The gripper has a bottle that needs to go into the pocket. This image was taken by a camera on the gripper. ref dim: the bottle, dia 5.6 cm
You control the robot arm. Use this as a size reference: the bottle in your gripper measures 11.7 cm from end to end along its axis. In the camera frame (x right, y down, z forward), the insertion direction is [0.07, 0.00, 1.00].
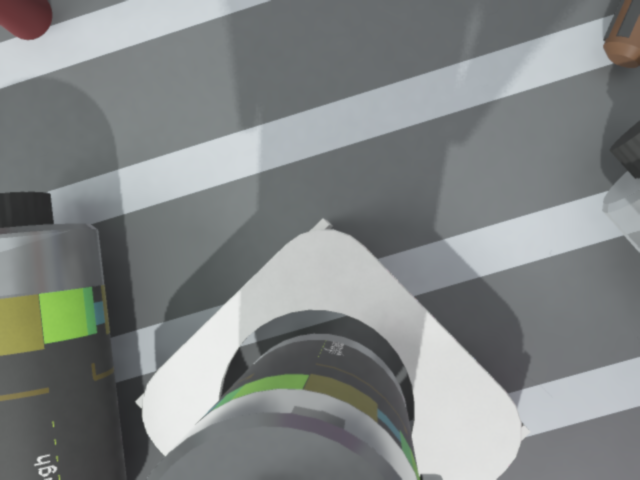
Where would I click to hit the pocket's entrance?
(315, 408)
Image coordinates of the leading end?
(320, 419)
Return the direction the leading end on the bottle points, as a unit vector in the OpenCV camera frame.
[0.08, 0.00, 1.00]
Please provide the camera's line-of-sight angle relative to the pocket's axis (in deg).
14°
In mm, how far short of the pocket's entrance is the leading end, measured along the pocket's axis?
Can't tell exactly from nearly end-on: about 0 to 4 mm. A look from the side would settle it.
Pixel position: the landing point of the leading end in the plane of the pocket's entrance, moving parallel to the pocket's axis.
(320, 418)
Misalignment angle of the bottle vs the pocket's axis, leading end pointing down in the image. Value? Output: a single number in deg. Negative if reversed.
0
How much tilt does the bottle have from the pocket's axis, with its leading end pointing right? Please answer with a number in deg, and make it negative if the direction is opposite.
0
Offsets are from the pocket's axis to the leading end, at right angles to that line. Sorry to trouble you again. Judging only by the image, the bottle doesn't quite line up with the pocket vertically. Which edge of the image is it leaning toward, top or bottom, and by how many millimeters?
Bottom, 3 mm
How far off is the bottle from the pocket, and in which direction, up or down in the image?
3 mm down
